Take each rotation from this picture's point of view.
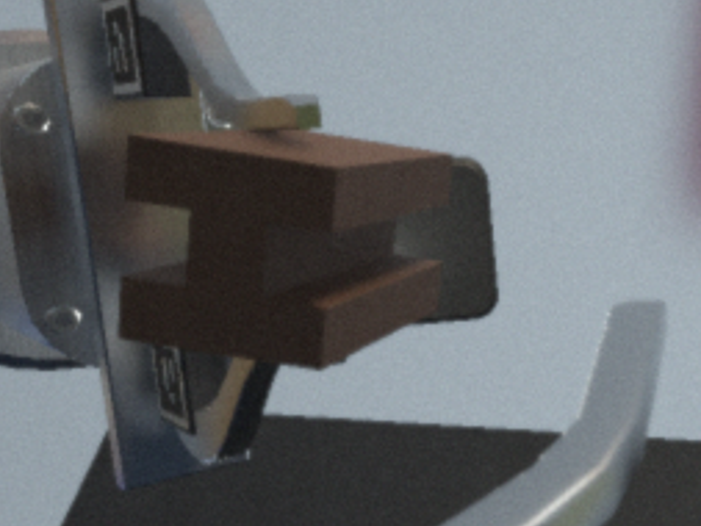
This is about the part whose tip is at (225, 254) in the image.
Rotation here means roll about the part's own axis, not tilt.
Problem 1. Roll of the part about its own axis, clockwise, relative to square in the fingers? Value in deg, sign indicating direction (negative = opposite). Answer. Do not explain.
11.2
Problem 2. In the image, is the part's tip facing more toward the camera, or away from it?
toward
